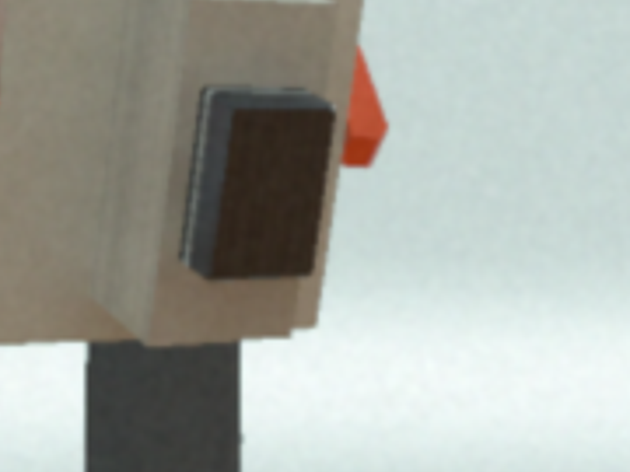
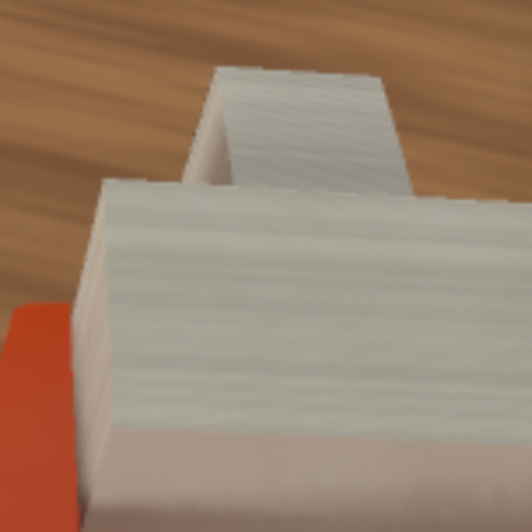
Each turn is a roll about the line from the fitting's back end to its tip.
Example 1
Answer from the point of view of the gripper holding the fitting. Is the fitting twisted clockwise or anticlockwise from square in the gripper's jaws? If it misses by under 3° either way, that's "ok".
Clockwise
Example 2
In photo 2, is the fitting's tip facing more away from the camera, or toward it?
Away
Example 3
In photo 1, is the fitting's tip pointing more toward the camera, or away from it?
Toward
